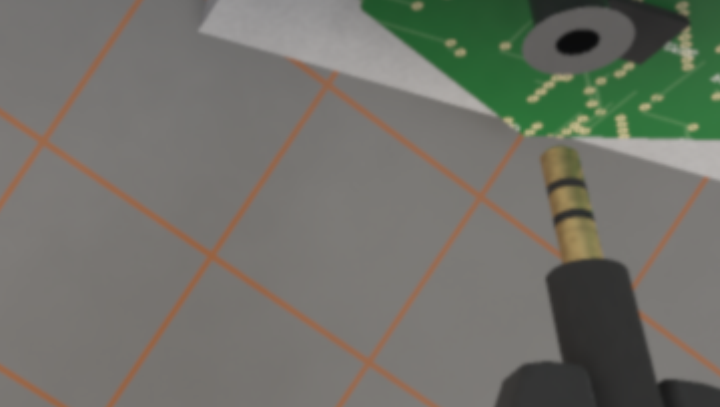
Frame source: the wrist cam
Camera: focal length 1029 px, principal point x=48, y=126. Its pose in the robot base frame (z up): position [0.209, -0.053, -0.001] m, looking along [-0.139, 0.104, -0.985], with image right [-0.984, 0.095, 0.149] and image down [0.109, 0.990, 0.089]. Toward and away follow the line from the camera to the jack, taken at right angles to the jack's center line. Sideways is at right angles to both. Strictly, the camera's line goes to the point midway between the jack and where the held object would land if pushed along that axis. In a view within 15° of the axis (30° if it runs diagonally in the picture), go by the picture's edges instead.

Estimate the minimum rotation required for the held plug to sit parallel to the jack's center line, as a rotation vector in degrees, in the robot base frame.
[0, 0, 0]
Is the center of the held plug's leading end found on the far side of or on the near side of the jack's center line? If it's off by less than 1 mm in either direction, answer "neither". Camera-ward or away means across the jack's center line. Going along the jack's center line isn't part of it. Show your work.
Leading end at x=558, y=152, jack at x=577, y=42
Gap along the axis ≈ 7.8 mm
Pushed straight in, it lands at x=544, y=91
Its miss has a component of 41.3 px to the far side
Scale that way ≈ 6.1 px/mm
Offset = 41.3 / 6.1 = 6.8 mm
Final answer: far side
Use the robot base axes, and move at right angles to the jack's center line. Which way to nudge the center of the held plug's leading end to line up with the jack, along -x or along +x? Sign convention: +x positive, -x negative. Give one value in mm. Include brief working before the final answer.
Move right ≈ 4.0 mm, along [-0.82, -0.17, 0.55]
Move to the far side ≈ -6.8 mm, along [-0.51, 0.67, -0.54]
x: 4.0 × -0.82 + -6.8 × -0.51 = 0.2 mm
Final answer: 0.2
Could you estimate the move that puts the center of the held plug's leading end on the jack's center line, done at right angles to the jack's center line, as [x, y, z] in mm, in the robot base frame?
[0.2, -5.2, 5.9]
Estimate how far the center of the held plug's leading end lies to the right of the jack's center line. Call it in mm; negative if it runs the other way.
-4.0
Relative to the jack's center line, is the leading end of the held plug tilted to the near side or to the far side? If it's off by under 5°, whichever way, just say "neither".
neither
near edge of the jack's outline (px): x=574, y=29
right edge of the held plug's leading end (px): x=571, y=150
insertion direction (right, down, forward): [0.11, -0.80, 0.59]
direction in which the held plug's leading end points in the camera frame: [0.11, -0.80, 0.59]
